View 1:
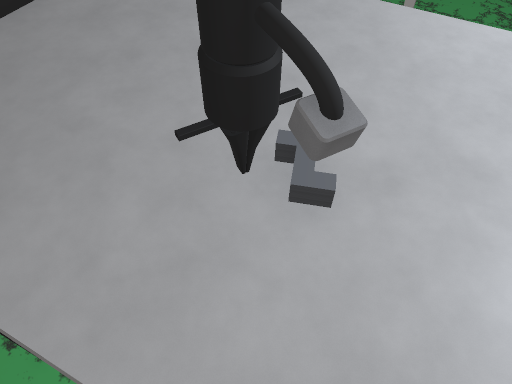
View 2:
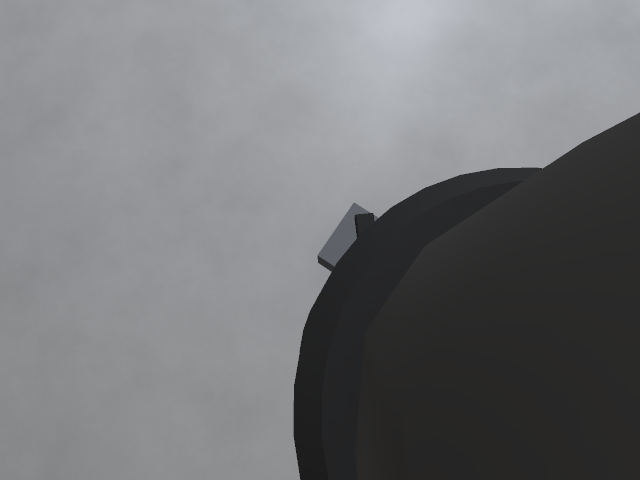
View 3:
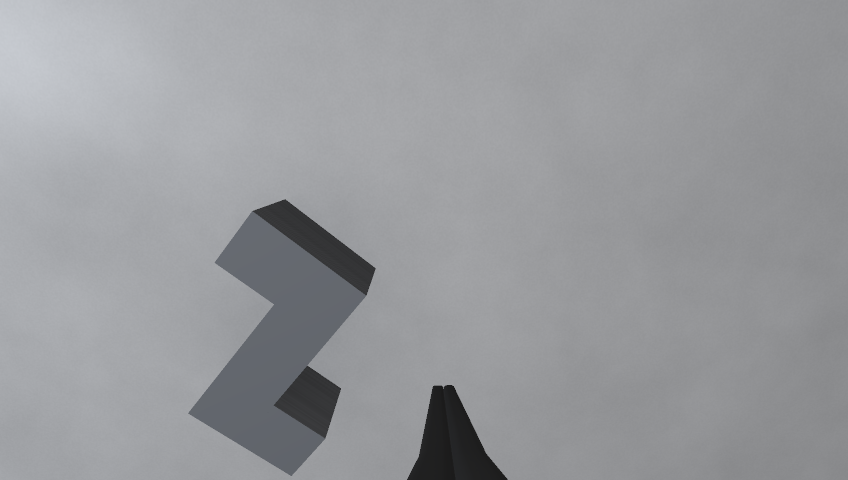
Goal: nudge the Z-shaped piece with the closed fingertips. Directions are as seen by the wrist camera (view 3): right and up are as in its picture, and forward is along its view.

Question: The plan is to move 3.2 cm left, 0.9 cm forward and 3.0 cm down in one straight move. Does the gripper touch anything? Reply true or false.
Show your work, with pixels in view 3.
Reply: Path of the gripper's tip: [442, 398] to [360, 464]
Height above the table: 1.5 cm to 1.3 cm
Nothing is in the way.
Answer: false

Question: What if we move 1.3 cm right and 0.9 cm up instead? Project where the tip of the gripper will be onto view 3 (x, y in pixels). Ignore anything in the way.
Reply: [477, 374]

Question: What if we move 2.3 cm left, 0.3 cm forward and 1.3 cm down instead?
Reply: [381, 428]
